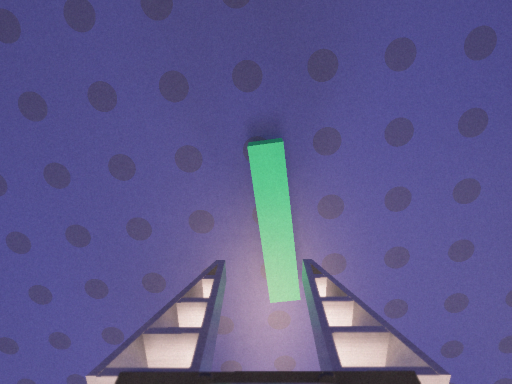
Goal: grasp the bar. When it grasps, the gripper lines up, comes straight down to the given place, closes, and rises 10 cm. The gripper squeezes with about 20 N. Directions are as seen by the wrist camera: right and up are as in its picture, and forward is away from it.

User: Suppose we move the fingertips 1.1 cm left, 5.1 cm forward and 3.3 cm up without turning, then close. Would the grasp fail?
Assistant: Yes.

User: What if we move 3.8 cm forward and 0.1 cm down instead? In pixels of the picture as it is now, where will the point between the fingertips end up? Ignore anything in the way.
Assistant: (262, 257)

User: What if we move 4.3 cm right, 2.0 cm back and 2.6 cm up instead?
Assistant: (356, 226)

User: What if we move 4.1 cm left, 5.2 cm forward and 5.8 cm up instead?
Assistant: (203, 169)

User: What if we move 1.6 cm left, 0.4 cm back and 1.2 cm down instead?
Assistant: (234, 295)

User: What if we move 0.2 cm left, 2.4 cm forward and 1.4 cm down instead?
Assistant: (260, 282)

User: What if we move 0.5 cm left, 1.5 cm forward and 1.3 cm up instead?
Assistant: (255, 240)

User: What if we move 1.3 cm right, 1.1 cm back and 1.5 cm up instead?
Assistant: (290, 245)
